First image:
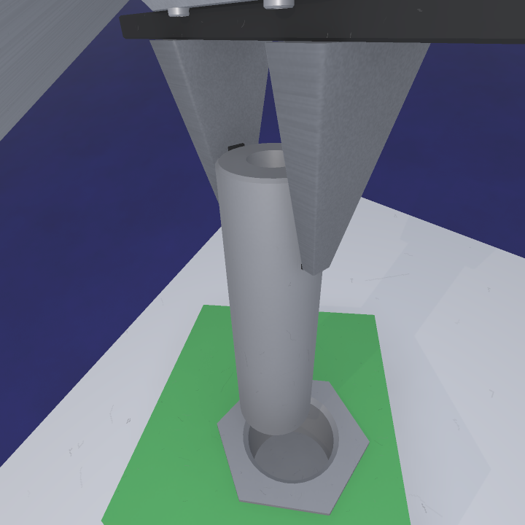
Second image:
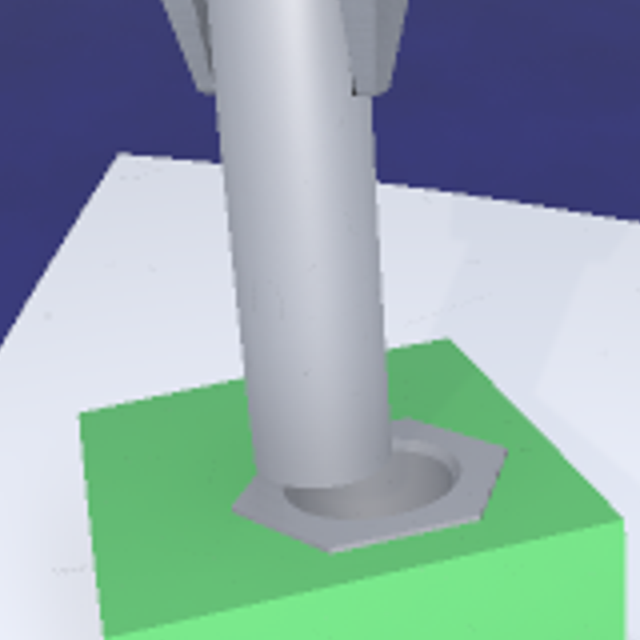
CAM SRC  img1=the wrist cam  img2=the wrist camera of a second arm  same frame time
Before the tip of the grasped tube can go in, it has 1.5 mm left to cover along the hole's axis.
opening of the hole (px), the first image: [290, 432]
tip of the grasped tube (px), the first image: [274, 401]
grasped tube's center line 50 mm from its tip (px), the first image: [274, 318]
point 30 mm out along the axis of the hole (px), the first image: [289, 384]
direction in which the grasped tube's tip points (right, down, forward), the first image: [0.03, 0.82, 0.57]
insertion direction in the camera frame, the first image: [0.06, 0.85, 0.53]
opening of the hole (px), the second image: [372, 476]
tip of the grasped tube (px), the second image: [323, 455]
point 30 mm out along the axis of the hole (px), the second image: [356, 347]
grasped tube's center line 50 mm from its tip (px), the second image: [304, 241]
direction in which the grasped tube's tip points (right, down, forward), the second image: [0.04, 0.85, 0.53]
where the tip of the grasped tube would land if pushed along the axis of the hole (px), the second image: [324, 461]
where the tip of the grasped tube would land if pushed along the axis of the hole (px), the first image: [275, 403]
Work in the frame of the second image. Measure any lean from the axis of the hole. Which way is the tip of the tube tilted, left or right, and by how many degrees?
Left, 3 degrees
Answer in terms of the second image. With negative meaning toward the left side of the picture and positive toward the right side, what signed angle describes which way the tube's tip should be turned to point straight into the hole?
+3°
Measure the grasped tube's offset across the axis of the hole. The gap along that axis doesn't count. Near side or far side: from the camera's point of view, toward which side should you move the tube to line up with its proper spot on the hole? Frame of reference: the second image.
Near side
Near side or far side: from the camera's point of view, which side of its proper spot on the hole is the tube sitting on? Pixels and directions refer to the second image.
Far side
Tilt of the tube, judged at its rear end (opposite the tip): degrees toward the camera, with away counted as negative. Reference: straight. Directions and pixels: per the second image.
2°
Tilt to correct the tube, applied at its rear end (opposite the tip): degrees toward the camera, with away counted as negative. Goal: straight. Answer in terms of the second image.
-2°
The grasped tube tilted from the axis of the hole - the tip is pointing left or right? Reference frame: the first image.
left
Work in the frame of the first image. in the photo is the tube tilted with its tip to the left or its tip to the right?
left
